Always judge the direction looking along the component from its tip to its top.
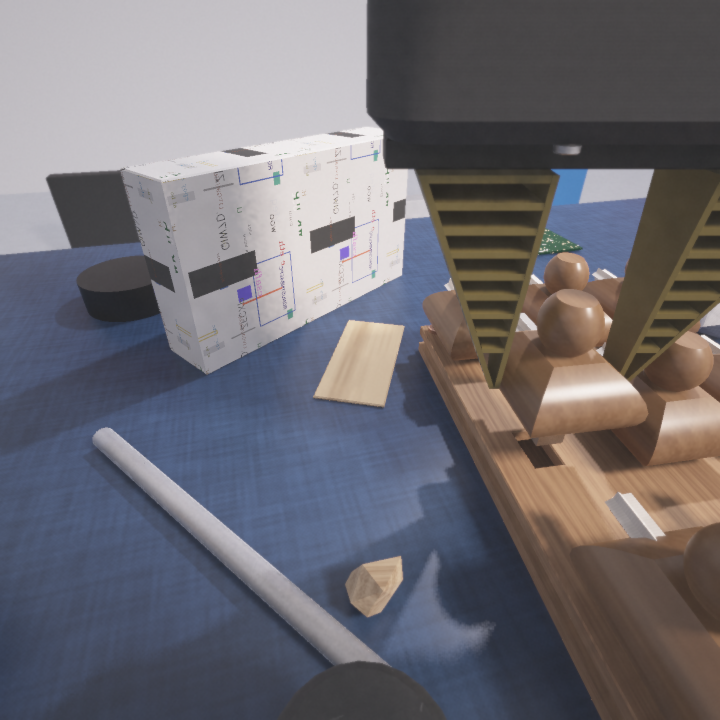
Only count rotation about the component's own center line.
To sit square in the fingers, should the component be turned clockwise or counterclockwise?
counterclockwise
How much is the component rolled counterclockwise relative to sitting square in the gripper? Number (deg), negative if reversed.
-9
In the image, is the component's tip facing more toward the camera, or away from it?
away
